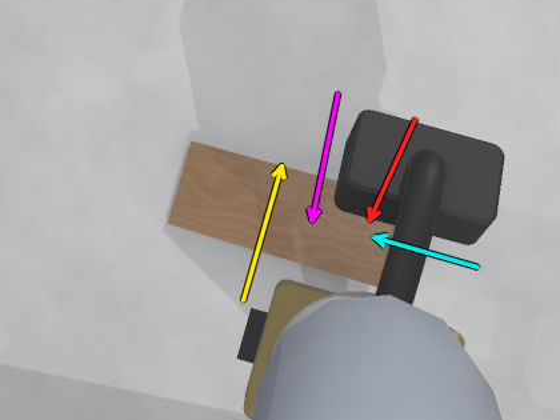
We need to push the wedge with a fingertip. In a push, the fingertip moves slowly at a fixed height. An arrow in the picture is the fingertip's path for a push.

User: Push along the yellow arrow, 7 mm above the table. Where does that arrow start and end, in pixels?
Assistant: From (243, 300) to (281, 166)

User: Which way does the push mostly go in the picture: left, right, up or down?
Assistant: up

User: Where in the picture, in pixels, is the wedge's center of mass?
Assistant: (311, 220)

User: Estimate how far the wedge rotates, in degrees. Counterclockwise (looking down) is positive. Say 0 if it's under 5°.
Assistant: -41
